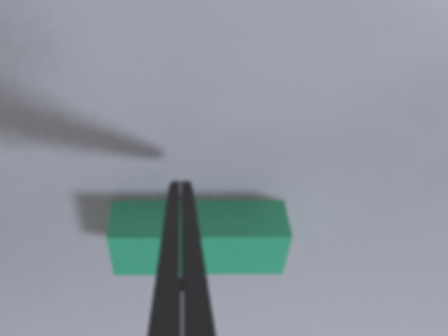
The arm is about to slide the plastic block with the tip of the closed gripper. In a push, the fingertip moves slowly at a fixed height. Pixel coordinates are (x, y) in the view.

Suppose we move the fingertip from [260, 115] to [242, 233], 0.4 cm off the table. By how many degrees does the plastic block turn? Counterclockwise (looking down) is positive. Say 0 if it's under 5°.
-26
